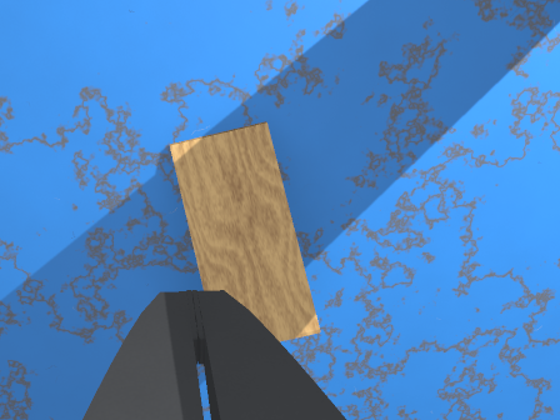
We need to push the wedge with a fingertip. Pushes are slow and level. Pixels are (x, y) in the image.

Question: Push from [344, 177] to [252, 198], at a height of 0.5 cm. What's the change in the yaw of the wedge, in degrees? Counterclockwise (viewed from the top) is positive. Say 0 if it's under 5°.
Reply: 27

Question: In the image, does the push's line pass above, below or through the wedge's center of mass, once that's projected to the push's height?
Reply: Above it

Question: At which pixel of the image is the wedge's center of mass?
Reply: [246, 255]
